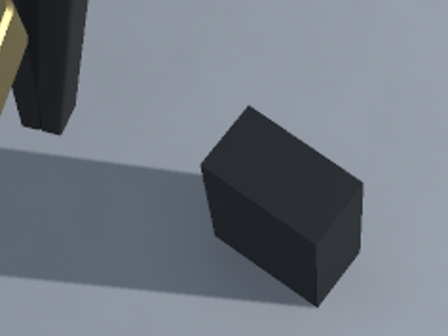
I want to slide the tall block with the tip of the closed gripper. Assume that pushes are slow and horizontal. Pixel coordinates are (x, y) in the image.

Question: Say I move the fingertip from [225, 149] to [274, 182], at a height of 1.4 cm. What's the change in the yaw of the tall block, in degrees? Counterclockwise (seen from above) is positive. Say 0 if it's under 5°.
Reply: -14
